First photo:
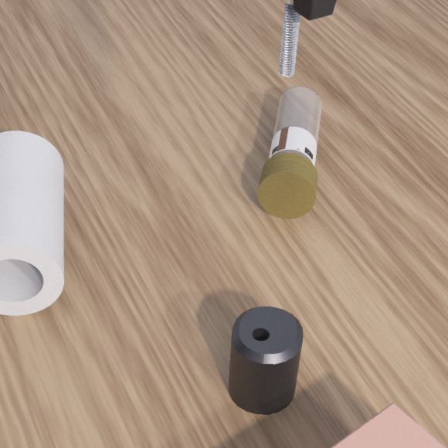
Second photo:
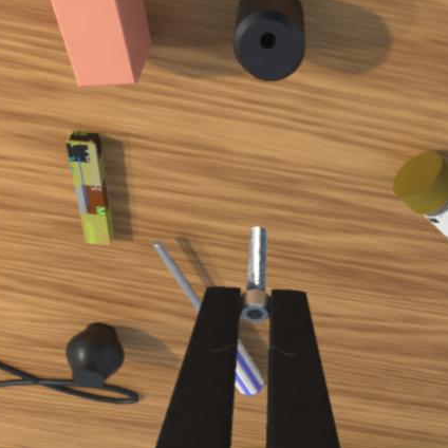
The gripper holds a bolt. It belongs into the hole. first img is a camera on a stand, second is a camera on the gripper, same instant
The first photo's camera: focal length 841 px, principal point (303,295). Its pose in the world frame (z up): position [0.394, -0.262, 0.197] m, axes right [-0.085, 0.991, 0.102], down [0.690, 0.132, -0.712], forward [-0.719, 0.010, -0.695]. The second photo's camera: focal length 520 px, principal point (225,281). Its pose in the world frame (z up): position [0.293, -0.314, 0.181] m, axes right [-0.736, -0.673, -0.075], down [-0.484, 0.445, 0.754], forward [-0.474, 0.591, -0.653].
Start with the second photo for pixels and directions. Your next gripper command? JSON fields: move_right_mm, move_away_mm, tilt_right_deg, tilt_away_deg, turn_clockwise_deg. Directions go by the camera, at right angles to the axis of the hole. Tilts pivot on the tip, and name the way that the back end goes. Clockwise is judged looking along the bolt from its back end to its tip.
{"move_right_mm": 0.0, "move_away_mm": 0.0, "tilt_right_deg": 0, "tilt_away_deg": 0, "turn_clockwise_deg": 0}
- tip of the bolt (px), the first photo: (286,73)
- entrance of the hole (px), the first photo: (260,334)
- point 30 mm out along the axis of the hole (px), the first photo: (269,243)
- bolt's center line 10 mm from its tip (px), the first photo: (291,24)
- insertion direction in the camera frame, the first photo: [-0.10, 0.71, 0.69]
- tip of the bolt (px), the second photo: (259,232)
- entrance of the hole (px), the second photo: (268,40)
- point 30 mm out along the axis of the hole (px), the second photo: (265,101)
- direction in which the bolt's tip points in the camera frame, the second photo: [0.08, -0.75, 0.65]
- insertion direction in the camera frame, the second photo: [0.08, -0.75, 0.65]
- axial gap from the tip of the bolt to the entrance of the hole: 72.5 mm
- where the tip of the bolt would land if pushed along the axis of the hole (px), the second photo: (268,40)
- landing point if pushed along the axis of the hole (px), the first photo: (260,334)
